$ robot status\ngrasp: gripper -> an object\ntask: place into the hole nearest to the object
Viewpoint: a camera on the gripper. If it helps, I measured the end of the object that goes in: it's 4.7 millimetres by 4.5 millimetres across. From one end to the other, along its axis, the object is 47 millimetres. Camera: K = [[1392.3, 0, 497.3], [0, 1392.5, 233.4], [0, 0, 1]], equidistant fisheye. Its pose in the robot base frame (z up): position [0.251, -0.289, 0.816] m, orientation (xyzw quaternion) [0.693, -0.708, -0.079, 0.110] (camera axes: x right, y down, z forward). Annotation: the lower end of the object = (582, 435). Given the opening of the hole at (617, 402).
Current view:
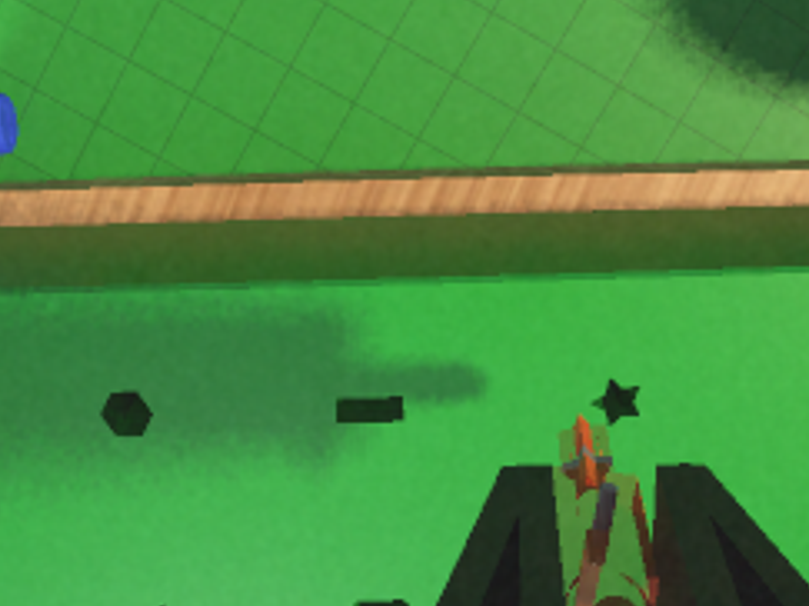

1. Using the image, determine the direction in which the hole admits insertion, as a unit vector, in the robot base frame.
[0.00, 0.00, -1.00]

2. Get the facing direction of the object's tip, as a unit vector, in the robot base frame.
[-0.01, -0.05, -1.00]

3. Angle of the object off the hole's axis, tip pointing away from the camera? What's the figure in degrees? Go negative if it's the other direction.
1

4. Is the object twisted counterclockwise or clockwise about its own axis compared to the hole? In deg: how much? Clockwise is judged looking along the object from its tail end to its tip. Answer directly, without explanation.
8° clockwise

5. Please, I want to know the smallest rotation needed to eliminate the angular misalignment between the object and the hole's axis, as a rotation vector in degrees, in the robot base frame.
[3, -1, 0]

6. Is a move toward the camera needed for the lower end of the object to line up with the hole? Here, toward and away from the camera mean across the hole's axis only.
No

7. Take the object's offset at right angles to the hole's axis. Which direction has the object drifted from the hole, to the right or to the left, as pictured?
It has drifted to the left.

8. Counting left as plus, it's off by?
4 mm

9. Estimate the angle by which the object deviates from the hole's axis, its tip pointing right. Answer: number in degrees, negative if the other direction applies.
2

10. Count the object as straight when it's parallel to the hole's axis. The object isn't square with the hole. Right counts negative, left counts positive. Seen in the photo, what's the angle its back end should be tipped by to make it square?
-2°
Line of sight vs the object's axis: 23°
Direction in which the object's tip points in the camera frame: [0.00, -0.25, 0.97]
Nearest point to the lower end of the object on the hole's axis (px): (637, 459)
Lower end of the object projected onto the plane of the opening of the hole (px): (568, 379)
